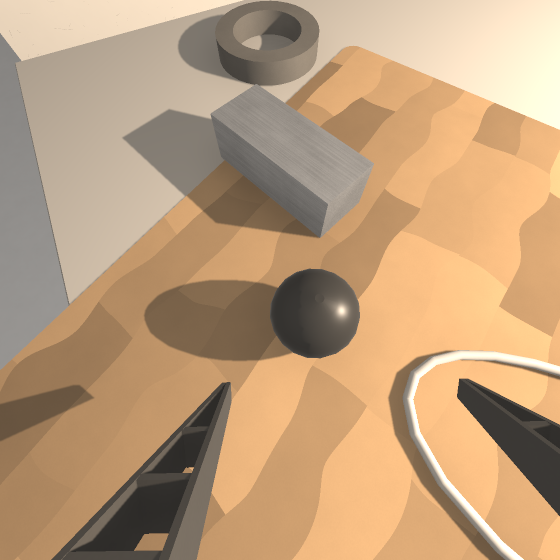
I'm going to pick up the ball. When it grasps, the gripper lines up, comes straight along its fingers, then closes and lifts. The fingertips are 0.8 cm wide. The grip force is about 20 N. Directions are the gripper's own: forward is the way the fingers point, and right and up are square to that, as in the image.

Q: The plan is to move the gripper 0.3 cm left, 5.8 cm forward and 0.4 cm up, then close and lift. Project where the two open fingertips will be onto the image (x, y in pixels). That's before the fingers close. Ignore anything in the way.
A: (241, 325) and (390, 322)

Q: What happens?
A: It slips out of the fingers as they lift.

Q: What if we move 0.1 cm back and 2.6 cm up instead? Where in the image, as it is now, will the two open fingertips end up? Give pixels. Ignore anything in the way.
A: (226, 327) and (469, 323)

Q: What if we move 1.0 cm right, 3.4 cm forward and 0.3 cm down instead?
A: (262, 355) and (434, 352)

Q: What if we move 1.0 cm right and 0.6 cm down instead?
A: (258, 405) and (482, 401)

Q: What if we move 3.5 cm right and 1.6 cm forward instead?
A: (318, 368) and (516, 364)
